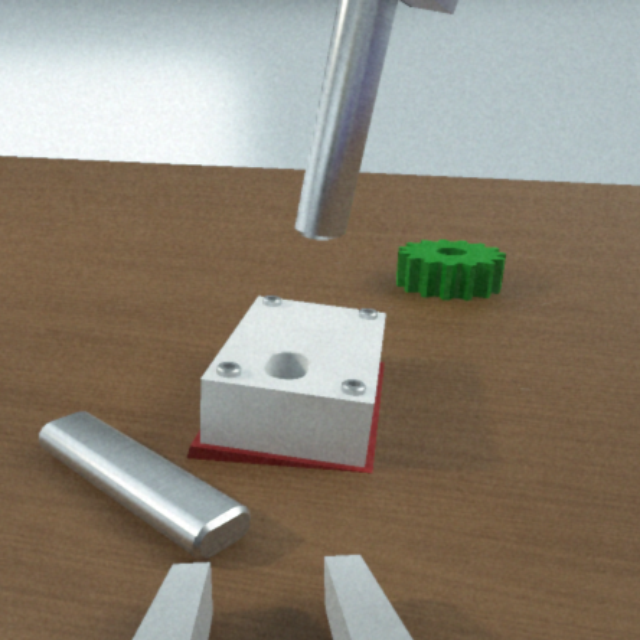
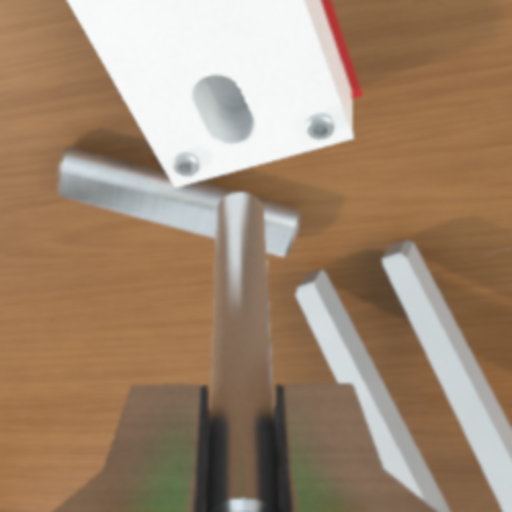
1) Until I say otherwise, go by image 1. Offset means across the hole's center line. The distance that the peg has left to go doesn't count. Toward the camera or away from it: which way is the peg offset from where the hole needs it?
Toward
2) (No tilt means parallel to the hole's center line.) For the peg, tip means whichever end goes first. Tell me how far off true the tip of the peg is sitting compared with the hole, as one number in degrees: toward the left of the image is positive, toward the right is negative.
7°
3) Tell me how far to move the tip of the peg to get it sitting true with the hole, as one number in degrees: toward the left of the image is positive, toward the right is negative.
-7°
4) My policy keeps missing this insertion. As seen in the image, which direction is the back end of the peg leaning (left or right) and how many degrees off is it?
Right, 7 degrees
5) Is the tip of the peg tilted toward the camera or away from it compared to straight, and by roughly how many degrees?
Toward the camera, 2°
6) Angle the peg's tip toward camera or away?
away
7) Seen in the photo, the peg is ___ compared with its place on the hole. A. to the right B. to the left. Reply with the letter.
A
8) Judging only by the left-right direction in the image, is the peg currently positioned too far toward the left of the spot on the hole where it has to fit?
No
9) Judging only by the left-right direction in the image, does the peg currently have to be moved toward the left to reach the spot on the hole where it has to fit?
Yes
